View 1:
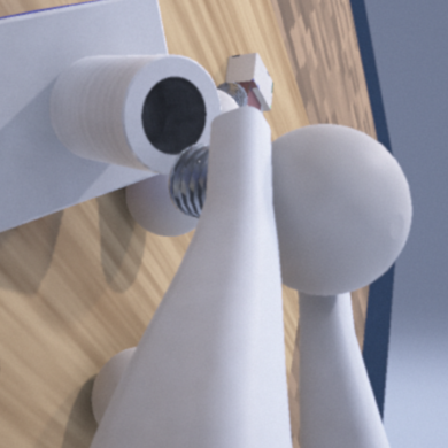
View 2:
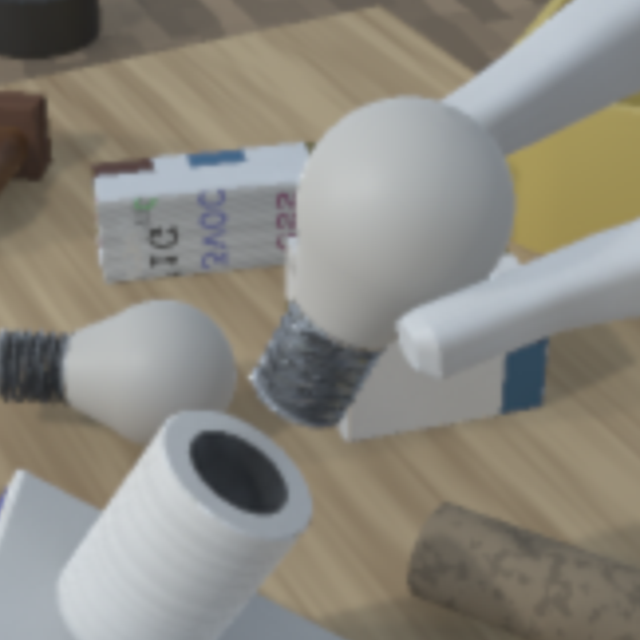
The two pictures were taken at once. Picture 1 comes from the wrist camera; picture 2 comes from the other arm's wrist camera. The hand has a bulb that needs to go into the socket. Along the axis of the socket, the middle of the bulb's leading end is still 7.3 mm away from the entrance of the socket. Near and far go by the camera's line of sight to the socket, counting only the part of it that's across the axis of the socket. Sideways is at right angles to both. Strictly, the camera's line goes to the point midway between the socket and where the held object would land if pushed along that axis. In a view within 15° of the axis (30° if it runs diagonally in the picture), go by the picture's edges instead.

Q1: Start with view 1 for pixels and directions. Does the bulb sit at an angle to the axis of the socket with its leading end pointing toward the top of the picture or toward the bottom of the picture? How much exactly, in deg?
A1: 1° up
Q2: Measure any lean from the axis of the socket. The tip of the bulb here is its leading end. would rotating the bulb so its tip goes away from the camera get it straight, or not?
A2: yes
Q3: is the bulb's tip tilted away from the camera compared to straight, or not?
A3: no
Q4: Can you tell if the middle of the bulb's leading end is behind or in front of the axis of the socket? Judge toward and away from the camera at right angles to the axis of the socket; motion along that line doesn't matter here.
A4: Behind
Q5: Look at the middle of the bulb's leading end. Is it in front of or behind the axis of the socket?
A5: Behind
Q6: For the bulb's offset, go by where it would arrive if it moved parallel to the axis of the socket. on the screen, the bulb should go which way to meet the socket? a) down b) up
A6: b
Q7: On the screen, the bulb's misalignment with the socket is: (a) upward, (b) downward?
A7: (b) downward
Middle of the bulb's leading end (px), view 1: (194, 179)
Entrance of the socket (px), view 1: (175, 115)
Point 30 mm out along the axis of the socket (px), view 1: (281, 126)
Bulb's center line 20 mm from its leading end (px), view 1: (274, 198)
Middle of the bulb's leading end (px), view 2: (295, 399)
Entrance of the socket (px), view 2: (238, 472)
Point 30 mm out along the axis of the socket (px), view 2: (363, 305)
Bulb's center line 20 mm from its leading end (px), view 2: (365, 277)
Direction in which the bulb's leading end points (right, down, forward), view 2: [-0.40, 0.72, 0.58]
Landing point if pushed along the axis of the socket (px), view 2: (267, 436)
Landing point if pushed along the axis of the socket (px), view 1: (172, 175)
